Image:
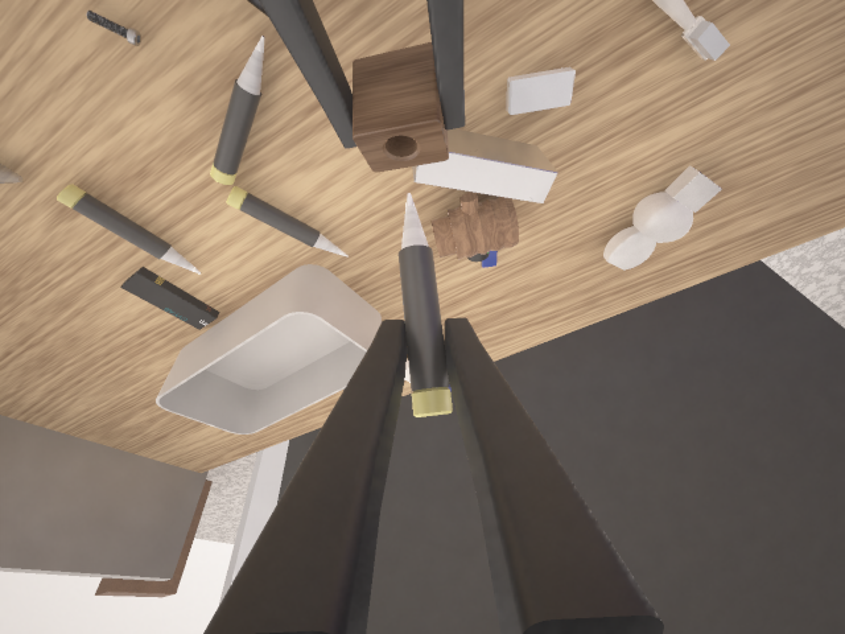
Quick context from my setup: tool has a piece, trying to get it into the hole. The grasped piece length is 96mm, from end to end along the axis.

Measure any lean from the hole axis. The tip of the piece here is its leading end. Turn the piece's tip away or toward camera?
toward
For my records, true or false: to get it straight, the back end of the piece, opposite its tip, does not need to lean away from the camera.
False
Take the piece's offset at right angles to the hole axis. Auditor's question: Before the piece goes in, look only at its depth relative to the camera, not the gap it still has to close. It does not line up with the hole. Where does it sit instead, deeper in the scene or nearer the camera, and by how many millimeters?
Nearer the camera, 6.3 mm
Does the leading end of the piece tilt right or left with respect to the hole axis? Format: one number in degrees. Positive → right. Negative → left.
-3
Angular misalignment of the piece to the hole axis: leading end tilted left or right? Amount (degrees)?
3° left
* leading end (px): (409, 194)
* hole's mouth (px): (401, 149)
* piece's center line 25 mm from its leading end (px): (414, 244)
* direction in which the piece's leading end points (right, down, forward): [-0.11, -0.95, 0.28]
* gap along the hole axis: 27.9 mm
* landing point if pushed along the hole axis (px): (406, 139)
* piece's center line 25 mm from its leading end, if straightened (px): (411, 246)
